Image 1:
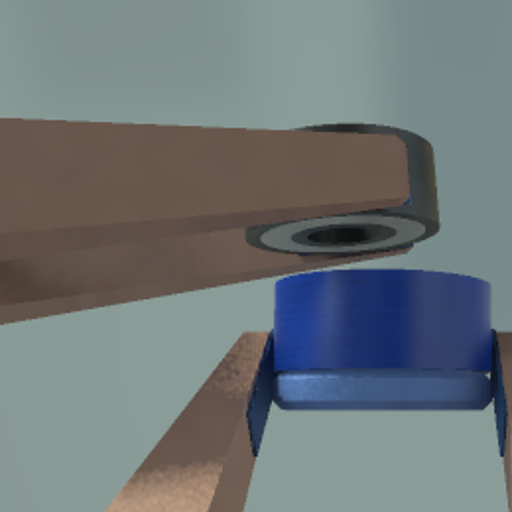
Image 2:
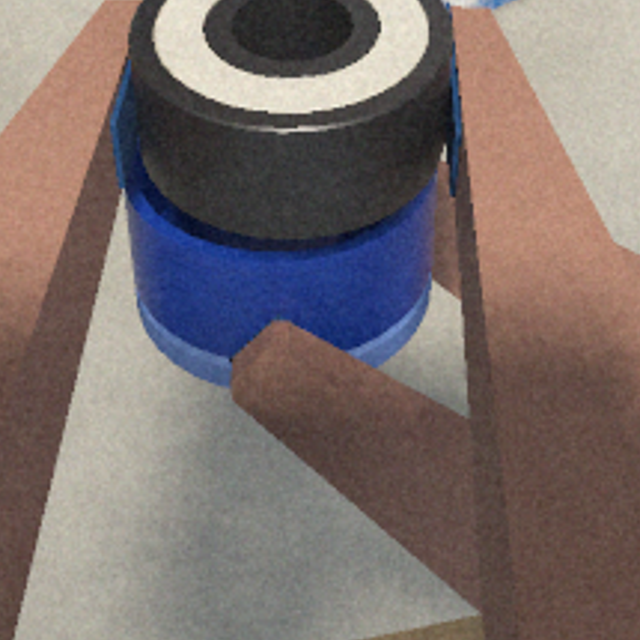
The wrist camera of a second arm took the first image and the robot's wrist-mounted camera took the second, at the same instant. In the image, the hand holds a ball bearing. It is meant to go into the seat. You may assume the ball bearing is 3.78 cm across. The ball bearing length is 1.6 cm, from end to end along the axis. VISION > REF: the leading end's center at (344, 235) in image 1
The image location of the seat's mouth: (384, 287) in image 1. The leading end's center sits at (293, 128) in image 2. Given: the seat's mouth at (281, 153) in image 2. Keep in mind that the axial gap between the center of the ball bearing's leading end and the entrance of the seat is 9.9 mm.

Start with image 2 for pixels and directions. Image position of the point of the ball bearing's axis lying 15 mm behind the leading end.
(292, 29)
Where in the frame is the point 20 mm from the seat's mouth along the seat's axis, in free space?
(277, 25)
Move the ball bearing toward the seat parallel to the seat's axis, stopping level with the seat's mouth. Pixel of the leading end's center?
(295, 190)
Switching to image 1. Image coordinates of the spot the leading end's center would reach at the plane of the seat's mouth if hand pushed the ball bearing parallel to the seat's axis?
(343, 285)
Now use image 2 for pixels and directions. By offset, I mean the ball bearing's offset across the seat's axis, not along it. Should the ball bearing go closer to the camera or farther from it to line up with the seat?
Farther
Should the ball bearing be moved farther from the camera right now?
Yes
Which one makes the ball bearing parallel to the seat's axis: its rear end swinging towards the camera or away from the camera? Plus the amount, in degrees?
away, 5 deg
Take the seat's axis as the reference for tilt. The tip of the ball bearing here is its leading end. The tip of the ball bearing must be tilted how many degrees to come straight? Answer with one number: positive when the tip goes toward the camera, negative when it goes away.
+5°
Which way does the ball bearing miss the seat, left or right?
right
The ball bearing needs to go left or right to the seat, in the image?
Left
